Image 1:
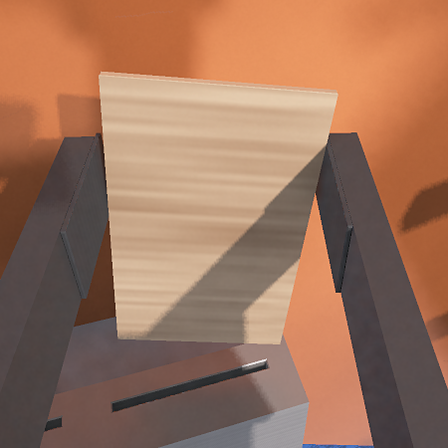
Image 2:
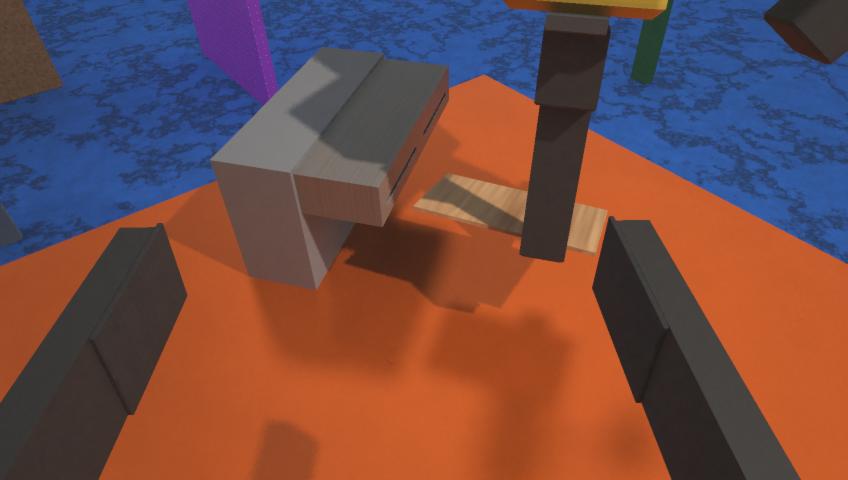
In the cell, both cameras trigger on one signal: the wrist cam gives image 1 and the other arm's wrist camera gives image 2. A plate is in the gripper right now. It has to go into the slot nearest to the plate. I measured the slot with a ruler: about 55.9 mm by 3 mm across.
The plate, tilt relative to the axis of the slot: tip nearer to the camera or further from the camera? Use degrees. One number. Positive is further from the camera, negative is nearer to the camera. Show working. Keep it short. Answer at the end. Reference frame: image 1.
If it were straight, the plate would be seen about 32° from end-on
It's seen about 34° from end-on
Its back end leans 34 - 32 = 2° further from the camera, so its tip points nearer to the camera
=> -2
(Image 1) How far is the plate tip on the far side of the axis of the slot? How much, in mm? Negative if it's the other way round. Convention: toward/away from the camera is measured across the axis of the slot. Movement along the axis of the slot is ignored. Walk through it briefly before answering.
Image 1: tip at [200, 339], slot at [192, 384]
Image 2: tip at [430, 190], slot at [402, 173]
Let g be the gap along the axis, d the offset away from image 1's camera, and s the offset to the right in image 1
s ≈ 4.4 mm
In image 1 it looks 13.4 mm out along the axis: 0.47 g + 0.88 d - 0.02 s = 13.4
In image 2 it looks 17.7 mm out along the axis: 0.96 g + 0.15 d - 0.24 s = 17.7
Solving: g = 18.7 mm, d = 5.3 mm
=> +5.3
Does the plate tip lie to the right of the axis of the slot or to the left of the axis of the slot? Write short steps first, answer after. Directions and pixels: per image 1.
Tip at [200, 339], slot at [192, 384]
Gap along the axis ≈ 18.7 mm
Pushed straight in, it lands at [203, 368]
Its miss has a component of 12.5 px to the right
Scale that way ≈ 2.82 px/mm
Offset = 12.5 / 2.82 = 4.4 mm
=> Right
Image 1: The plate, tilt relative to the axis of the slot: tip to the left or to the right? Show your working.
Tip at [200, 339]
50 mm back along its center line: [208, 233]
If it were straight, that would be at [190, 238]
The difference has a component of 19.0 px to the right
At about 3.55 px/mm, that's 19.0 / 3.55 = 5.4 mm
Its back end leans asin(5.4 / 50) = 6° that way, so its tip points to the left
=> Left
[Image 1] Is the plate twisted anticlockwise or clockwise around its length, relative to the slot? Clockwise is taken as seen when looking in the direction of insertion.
Clockwise
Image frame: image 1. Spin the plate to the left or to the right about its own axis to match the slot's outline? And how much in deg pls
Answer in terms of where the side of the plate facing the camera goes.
15° right
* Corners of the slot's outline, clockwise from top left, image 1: [111, 403], [265, 360], [268, 367], [112, 411]
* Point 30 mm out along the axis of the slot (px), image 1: [186, 336]
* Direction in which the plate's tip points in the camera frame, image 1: [-0.10, 0.82, 0.56]
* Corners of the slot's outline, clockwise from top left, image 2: [416, 146], [416, 150], [387, 204], [386, 200]
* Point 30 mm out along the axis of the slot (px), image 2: [451, 181]
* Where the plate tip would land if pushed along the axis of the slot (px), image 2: [400, 185]
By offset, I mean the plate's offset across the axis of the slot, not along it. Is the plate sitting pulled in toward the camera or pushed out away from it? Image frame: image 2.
Pulled in toward the camera, 0.9 mm.
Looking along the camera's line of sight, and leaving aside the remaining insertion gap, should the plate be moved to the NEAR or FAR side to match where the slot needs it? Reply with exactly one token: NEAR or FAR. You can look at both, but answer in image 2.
FAR
